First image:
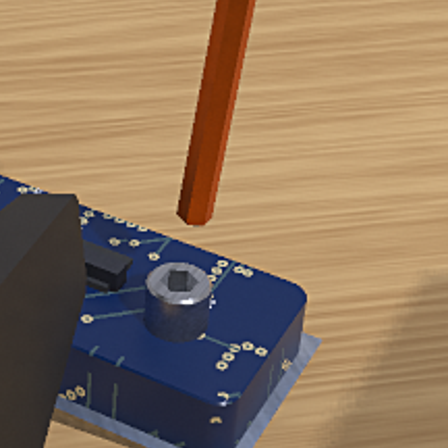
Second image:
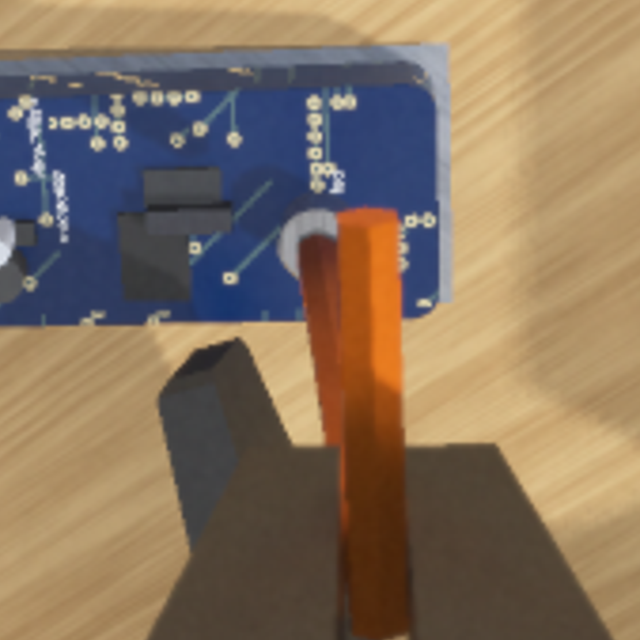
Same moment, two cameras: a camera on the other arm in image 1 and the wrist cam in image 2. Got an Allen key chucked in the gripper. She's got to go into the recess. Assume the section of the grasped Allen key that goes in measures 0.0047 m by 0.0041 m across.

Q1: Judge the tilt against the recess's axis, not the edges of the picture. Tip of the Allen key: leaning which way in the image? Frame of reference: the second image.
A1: Left

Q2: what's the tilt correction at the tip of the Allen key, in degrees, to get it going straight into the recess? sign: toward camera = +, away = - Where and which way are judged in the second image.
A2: +3°

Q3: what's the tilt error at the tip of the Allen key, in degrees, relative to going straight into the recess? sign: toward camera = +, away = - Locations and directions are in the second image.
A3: -3°

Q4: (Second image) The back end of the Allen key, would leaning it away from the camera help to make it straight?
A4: Yes

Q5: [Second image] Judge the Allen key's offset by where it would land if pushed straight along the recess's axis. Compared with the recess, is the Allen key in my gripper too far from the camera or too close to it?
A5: It's too close to the camera.
